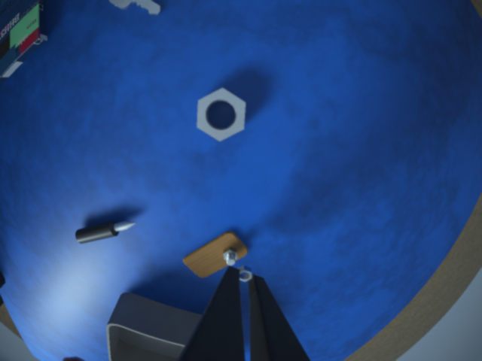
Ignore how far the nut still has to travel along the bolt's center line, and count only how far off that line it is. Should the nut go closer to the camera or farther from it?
Closer

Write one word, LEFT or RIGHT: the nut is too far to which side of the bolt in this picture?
RIGHT

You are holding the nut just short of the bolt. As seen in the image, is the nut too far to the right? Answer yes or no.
Yes
